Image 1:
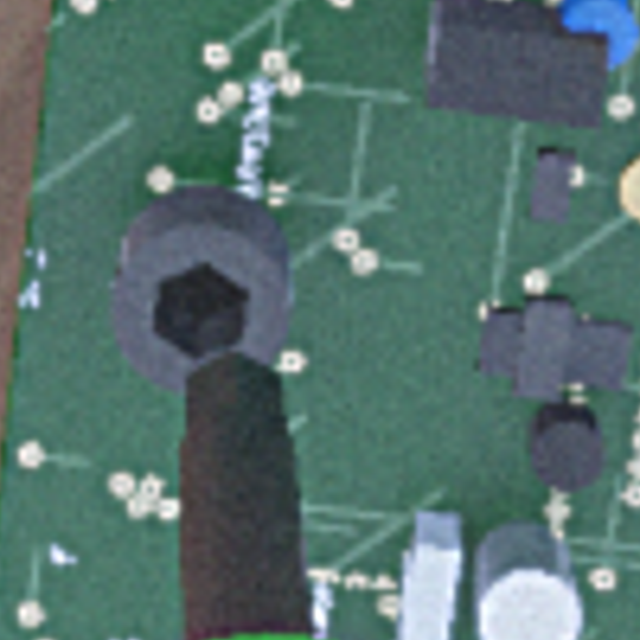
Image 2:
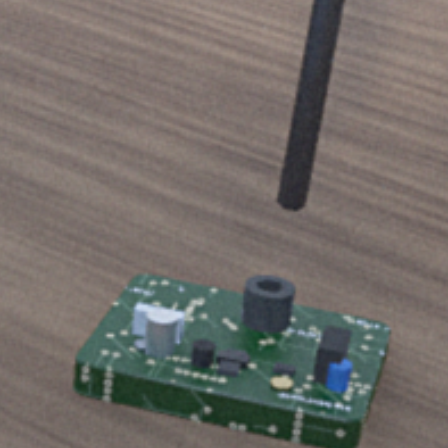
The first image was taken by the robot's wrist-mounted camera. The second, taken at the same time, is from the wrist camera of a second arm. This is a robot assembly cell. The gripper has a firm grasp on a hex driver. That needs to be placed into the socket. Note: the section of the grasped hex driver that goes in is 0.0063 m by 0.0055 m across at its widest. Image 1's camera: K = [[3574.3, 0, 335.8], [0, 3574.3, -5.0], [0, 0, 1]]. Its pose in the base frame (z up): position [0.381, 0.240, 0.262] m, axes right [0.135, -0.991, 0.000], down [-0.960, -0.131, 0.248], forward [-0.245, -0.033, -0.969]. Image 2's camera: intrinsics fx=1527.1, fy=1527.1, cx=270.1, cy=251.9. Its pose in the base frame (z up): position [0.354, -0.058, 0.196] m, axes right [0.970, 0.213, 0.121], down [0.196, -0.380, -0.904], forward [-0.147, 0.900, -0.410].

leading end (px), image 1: [233, 399]
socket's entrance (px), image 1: [200, 311]
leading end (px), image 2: [290, 205]
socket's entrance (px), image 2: [270, 286]
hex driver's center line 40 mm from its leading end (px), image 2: [324, 26]
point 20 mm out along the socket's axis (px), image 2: [281, 201]
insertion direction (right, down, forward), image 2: [-0.12, 0.90, 0.41]
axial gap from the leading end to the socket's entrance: 20.5 mm
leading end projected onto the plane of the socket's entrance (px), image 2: [278, 292]
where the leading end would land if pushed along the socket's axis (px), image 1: [242, 280]

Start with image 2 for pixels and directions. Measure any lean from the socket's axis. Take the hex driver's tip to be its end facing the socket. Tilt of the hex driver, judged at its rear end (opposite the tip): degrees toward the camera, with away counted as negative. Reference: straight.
3°

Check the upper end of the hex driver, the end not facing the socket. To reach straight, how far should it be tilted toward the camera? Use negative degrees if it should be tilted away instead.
-3°

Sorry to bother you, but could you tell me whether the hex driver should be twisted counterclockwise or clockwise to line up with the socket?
Clockwise

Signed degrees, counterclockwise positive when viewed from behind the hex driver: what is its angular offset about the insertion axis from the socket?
+8

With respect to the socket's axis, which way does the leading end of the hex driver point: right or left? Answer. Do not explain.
left

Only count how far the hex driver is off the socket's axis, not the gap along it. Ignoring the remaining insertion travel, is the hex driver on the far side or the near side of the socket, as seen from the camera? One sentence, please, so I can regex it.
It is on the near side.

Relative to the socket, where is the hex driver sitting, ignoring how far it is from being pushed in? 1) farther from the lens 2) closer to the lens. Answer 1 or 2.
2

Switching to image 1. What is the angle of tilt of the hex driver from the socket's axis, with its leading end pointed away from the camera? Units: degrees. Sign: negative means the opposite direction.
3

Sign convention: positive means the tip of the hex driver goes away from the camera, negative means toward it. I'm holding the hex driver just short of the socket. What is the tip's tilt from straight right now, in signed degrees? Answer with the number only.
3

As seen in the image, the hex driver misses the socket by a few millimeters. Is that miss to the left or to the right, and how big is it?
To the right, 2.4 mm

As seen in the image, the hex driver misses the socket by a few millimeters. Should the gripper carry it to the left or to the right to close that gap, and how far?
To the left, 2.4 mm
